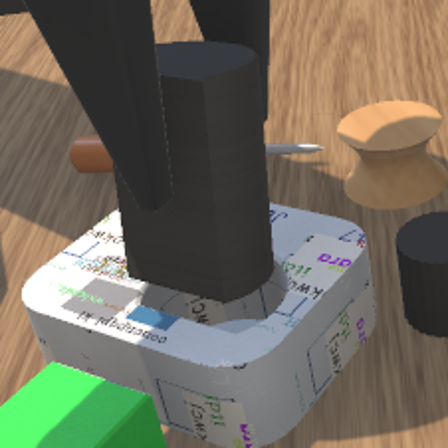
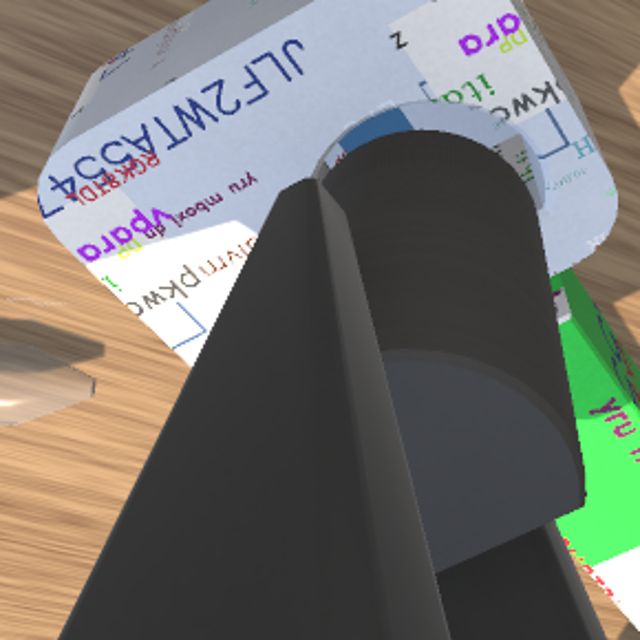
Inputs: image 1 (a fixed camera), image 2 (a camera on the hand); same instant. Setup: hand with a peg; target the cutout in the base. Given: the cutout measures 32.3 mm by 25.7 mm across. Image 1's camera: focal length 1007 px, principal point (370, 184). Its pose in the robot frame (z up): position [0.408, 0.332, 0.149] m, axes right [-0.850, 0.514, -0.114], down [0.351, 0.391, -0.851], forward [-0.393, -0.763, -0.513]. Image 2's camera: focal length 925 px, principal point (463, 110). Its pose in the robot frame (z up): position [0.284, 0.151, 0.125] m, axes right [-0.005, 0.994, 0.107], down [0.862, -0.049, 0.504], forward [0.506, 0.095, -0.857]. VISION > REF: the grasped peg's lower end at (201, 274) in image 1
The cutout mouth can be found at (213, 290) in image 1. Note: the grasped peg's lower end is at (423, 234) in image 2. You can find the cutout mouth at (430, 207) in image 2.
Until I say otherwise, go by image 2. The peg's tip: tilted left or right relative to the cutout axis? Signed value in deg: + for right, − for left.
5
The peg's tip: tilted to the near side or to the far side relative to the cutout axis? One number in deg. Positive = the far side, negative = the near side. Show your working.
If it were straight, the peg would be seen about 38° from end-on
It's seen about 29° from end-on
Its tail end leans 38 - 29 = 9° to the near side, so its tip points to the far side
Final answer: 9
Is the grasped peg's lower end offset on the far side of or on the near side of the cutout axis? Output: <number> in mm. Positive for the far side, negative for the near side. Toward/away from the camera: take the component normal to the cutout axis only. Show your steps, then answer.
Image 2: tip at (423, 234), cutout at (430, 207)
Image 1: tip at (201, 274), cutout at (213, 290)
Let g be the gap along the axis, d the offset away from image 2's camera, and s the offset to the right in image 2
s ≈ -1.4 mm
In image 2 it looks 3.5 mm out along the axis: 0.6 g + 0.8 d + 0.01 s = 3.5
In image 1 it looks 3.9 mm out along the axis: 0.82 g - 0.2 d - 0.54 s = 3.9
Solving: g = 4.1 mm, d = 1.3 mm
Final answer: 1.3
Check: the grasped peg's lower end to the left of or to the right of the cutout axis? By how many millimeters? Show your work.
Tip at (423, 234), cutout at (430, 207)
Gap along the axis ≈ 4.1 mm
Pushed straight in, it lands at (421, 215)
Its miss has a component of 10.0 px left
Scale that way ≈ 7.27 px/mm
Offset = 10.0 / 7.27 = 1.4 mm
Final answer: 1.4 mm left
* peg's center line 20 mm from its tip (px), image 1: (192, 187)
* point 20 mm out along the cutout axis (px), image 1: (194, 212)
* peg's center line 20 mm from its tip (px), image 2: (419, 320)
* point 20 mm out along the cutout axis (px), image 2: (443, 307)
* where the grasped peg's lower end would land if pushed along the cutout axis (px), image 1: (205, 289)
